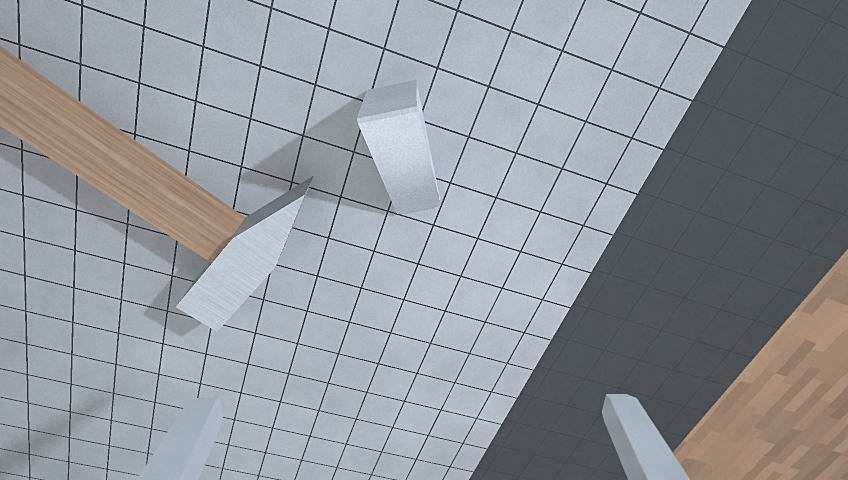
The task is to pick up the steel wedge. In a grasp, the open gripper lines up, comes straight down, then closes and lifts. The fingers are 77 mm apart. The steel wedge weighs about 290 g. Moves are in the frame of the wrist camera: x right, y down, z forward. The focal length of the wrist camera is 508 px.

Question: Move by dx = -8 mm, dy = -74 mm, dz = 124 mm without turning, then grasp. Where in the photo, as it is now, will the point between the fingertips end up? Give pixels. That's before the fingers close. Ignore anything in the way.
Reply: [402, 147]

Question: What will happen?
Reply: It's held firmly, and lifts cleanly.

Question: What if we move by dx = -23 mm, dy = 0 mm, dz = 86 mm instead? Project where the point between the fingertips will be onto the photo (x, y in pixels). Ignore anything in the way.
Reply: [356, 329]

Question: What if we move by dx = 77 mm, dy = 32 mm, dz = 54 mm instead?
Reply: [668, 450]
